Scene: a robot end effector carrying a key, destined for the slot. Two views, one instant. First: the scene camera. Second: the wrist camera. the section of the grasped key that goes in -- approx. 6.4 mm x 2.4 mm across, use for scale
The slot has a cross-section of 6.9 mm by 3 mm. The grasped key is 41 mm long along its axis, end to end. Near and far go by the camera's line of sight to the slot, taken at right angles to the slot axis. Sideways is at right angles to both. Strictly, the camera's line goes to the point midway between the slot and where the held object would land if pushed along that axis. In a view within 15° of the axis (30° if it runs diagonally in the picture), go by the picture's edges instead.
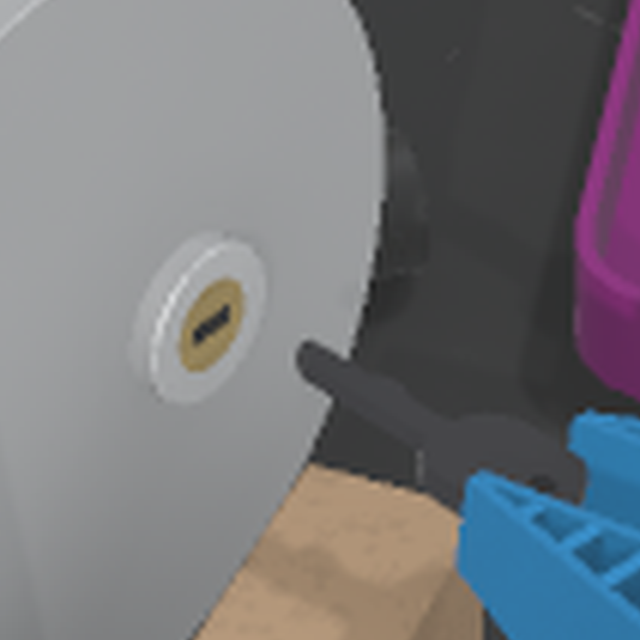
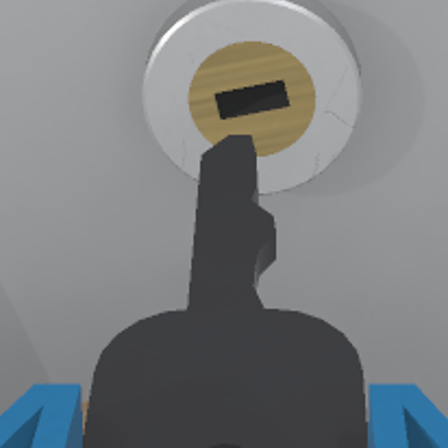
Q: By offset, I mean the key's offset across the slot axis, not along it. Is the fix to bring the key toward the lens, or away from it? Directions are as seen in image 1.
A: Away from the lens, 2 mm.

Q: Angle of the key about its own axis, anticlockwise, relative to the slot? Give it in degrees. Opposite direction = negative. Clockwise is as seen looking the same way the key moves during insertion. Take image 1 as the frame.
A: -12

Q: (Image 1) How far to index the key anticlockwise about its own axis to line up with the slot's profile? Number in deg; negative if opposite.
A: +12

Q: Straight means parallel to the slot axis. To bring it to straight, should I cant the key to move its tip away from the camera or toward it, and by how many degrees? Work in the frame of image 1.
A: Tip away from the camera, 3°
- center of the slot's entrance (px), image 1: (211, 325)
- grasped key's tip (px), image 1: (301, 350)
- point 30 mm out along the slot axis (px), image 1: (398, 421)
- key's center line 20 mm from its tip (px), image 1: (427, 427)
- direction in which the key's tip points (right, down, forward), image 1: [-0.77, -0.35, 0.53]
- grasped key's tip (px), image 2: (240, 146)
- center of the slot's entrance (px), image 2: (252, 99)
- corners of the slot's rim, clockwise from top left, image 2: (213, 93), (283, 79), (290, 106), (220, 120)
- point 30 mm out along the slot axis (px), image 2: (242, 282)
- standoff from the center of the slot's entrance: 15 mm
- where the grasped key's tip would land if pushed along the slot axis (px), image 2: (245, 70)
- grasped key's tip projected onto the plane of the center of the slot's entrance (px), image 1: (211, 303)

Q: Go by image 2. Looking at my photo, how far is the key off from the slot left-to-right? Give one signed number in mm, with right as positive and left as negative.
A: -1 mm

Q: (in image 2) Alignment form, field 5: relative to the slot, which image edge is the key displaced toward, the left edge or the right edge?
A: Left edge
